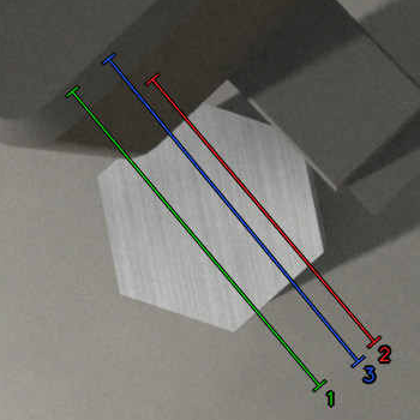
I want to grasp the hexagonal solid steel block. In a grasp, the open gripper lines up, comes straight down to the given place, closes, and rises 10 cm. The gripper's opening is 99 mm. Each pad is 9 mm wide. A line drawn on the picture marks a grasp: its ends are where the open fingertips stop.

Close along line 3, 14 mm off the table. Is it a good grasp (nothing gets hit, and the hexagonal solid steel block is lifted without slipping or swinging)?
Yes
